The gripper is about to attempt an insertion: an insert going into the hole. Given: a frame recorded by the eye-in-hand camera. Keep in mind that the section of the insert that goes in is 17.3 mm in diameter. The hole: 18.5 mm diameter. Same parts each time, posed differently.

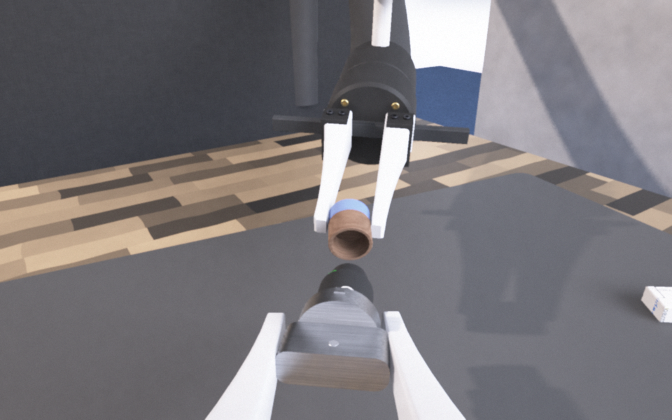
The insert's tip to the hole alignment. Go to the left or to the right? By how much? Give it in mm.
right, 1.7 mm
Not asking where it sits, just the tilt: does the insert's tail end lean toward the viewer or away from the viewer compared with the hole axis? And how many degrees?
toward, 21°
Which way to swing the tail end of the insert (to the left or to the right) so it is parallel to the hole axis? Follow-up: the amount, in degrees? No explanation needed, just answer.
right, 6°
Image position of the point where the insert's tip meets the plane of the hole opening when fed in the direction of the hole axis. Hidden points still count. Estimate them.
(347, 245)

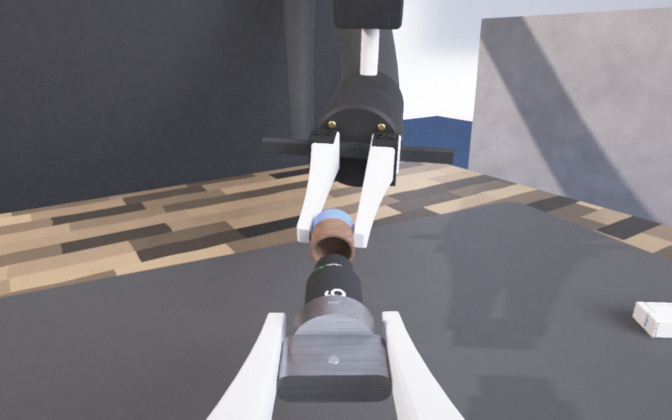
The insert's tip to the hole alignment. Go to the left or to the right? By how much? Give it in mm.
left, 0.3 mm
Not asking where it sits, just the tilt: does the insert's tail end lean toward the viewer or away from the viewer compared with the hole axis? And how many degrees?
toward, 4°
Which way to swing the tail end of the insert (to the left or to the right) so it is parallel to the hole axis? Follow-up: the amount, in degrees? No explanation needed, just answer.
0°
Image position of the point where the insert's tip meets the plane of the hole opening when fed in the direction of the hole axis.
(333, 243)

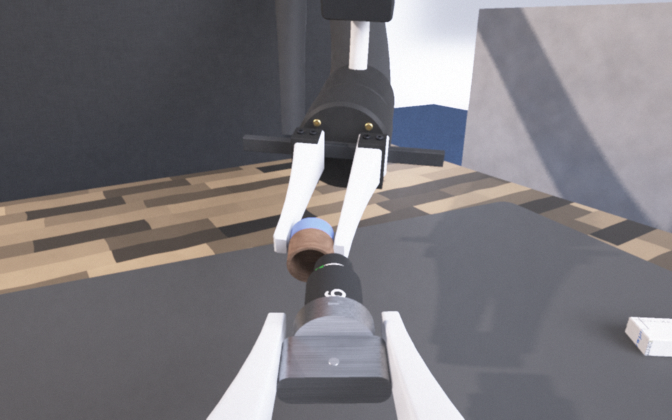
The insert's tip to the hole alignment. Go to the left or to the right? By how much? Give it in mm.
left, 10.4 mm
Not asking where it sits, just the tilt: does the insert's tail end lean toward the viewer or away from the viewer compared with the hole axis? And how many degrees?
toward, 5°
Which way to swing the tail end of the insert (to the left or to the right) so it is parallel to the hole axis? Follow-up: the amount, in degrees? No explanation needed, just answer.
0°
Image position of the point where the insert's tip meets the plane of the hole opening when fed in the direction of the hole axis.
(333, 260)
